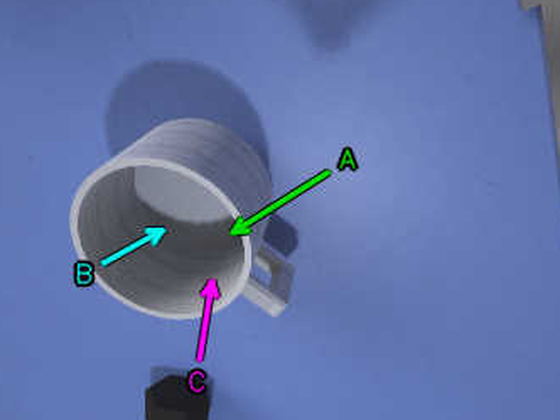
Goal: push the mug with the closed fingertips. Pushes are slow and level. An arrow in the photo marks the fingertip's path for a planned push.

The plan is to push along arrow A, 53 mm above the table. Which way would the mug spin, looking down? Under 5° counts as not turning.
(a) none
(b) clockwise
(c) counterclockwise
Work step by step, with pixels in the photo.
The push goes from (327, 172) to (233, 232).
In the photo, it goes mostly left.
The center of mass is at (197, 217). Projected to the push's height, it's at (186, 233).
The push's line passes below the center of mass.
Pushing left, below the center of mass, turns it clockwise.
Answer: b
